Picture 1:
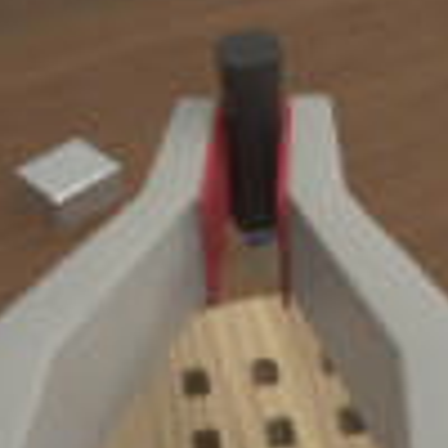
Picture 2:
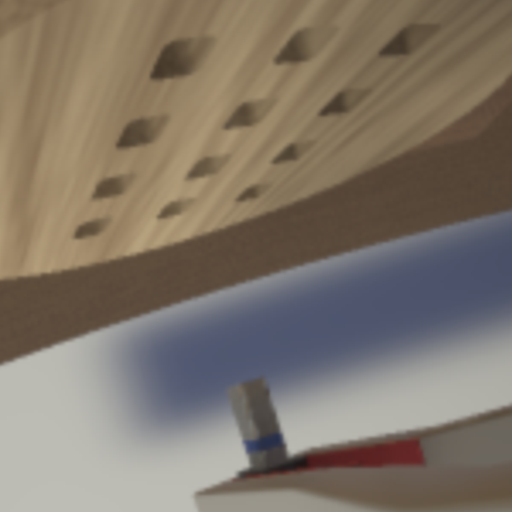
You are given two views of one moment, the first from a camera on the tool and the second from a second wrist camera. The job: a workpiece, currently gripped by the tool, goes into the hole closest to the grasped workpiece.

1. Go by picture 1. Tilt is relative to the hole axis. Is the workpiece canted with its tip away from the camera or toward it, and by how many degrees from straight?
Tip toward the camera, 2°
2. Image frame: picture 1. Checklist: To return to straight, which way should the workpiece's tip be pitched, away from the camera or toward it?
The tip should be pitched 2° away from the camera.
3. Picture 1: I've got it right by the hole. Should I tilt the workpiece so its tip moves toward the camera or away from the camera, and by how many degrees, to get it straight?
Tip away from the camera, 2°
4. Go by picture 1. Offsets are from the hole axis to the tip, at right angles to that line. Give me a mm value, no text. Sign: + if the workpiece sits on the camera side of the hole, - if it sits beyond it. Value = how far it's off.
2.4
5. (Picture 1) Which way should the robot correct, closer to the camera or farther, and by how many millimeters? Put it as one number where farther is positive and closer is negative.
+2.4 mm
